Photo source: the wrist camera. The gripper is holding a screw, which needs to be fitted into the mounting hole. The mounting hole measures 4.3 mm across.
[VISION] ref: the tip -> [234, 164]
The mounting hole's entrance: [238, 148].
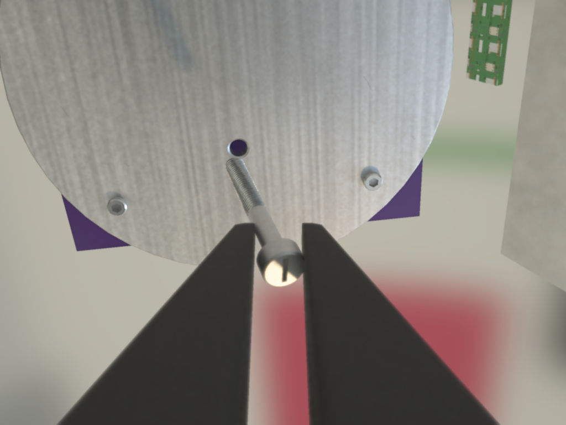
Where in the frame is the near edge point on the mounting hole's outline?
[238, 140]
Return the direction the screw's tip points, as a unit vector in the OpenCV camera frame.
[-0.31, -0.58, 0.76]
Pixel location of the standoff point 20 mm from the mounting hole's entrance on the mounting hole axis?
[241, 183]
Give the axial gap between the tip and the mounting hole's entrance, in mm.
13.9 mm
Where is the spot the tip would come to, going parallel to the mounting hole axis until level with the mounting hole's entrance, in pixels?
[232, 141]
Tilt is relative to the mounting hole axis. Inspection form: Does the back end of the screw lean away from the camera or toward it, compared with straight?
The back end leans 11° away from the camera.
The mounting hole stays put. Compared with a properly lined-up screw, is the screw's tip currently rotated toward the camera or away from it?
The tip is rotated 11° toward the camera.
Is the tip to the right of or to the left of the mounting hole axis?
left
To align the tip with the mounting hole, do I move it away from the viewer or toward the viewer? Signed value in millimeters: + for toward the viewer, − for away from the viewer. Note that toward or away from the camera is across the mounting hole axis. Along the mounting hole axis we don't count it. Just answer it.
-1.8
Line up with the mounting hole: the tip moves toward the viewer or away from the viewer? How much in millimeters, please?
away, 1.8 mm
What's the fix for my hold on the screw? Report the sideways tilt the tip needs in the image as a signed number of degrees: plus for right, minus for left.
13°
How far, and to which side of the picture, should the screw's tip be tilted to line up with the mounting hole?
13° to the right
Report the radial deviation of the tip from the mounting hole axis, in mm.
2.1 mm
